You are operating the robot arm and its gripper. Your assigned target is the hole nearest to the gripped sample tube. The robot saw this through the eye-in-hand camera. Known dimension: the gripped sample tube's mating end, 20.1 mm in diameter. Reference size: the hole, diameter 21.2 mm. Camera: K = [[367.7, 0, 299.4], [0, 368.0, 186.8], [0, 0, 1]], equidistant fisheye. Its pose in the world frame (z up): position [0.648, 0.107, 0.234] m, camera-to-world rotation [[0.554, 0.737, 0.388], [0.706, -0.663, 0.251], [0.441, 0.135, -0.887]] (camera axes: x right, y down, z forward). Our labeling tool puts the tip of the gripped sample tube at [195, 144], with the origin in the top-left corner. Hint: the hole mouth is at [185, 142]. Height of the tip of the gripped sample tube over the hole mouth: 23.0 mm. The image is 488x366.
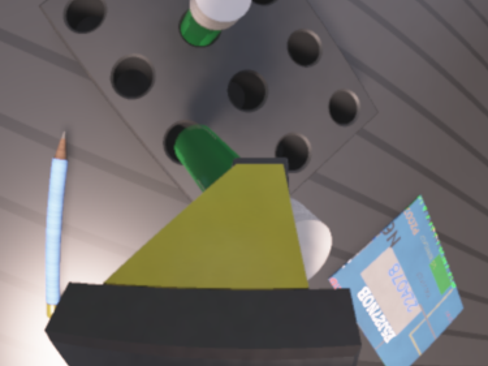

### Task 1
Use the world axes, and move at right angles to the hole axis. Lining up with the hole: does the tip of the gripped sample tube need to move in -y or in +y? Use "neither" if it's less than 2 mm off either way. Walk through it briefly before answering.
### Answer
Move right ≈ -1.4 mm, along [0.62, 0.79, 0.00]
Move down in the image ≈ -0.4 mm, along [0.79, -0.62, 0.00]
y: -1.4 × 0.79 + -0.4 × -0.62 = -0.9 mm
So: neither
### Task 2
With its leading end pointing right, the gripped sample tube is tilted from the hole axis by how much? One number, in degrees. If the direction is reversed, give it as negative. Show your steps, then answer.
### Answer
Leading end at [195, 144]
30 mm back along its center line: [218, 170]
If it were straight, that would be at [208, 146]
The difference has a component of 9.9 px right
At about 2.48 px/mm, that's 9.9 / 2.48 = 4.0 mm
Its tail end leans asin(4.0 / 30) = 8° that way, so its leading end points left
So: -8
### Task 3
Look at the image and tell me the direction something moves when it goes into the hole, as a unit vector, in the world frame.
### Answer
[0.00, 0.00, -1.00]
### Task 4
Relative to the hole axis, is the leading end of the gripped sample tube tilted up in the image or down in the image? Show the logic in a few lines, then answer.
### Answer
Leading end at [195, 144]
30 mm back along its center line: [218, 170]
If it were straight, that would be at [208, 146]
The difference has a component of 25.2 px down in the image
At about 2.56 px/mm, that's 25.2 / 2.56 = 9.8 mm
Its tail end leans asin(9.8 / 30) = 19° that way, so its leading end points up in the image
So: up
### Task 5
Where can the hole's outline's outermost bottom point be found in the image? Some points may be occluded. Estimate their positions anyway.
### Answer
[185, 162]
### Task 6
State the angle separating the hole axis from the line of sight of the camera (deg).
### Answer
9 degrees
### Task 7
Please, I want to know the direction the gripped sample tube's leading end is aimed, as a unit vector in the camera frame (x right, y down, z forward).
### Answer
[-0.53, -0.44, 0.72]
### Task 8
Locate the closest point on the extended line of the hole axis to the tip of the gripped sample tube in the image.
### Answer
[192, 143]
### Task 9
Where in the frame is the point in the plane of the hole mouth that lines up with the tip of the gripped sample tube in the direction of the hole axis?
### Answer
[187, 143]
